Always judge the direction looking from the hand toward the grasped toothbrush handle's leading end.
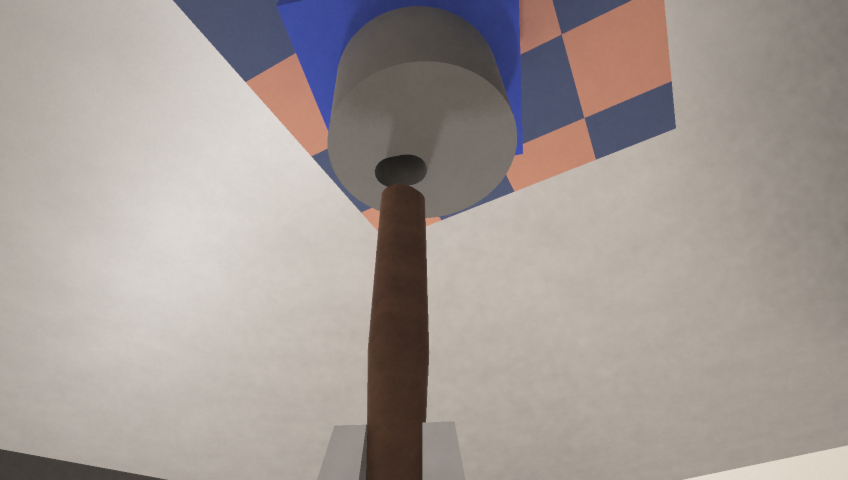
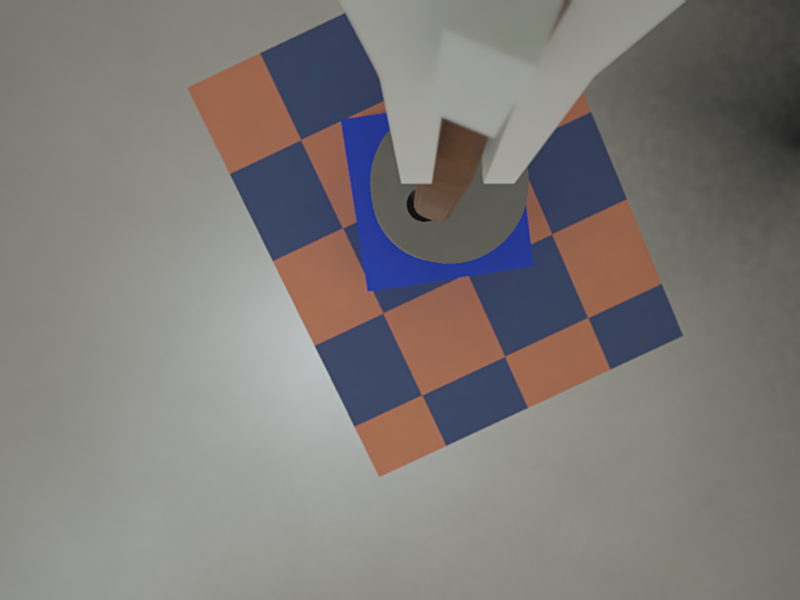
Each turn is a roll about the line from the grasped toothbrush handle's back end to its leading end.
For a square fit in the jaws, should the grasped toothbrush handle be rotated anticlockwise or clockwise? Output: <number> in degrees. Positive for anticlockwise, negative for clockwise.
22
